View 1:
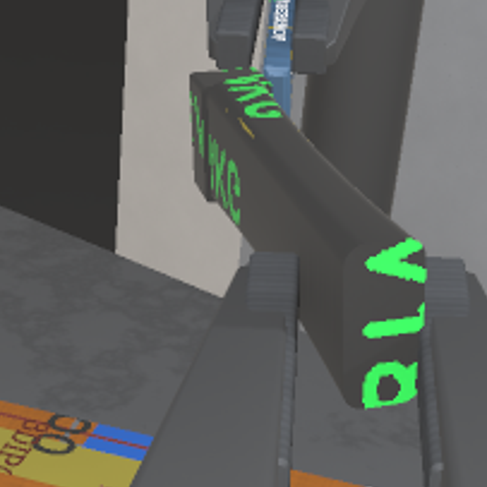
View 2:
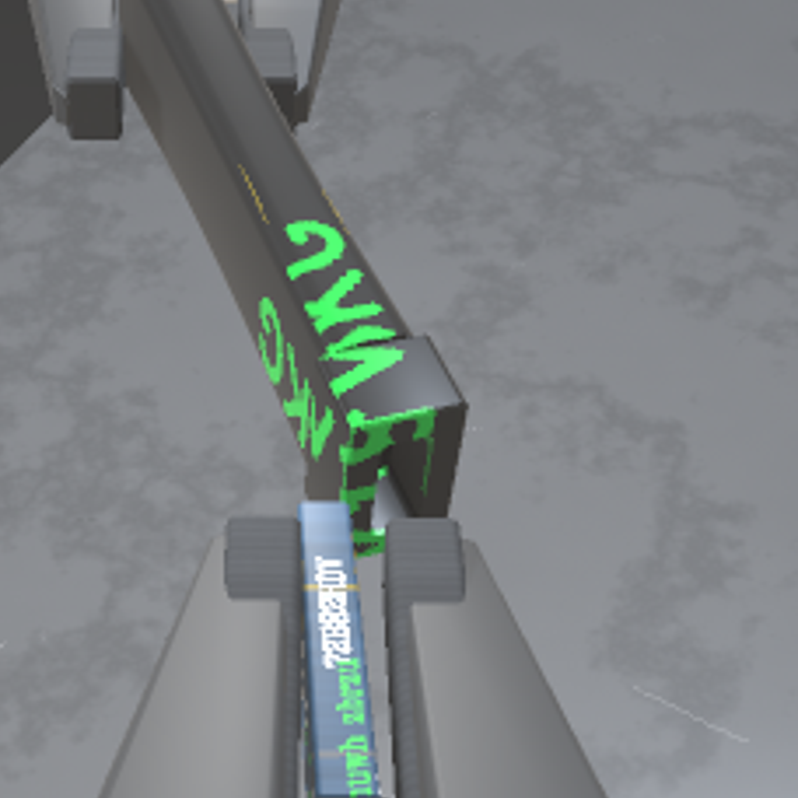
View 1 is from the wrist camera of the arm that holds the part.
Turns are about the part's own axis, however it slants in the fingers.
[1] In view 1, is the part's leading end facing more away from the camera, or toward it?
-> Away
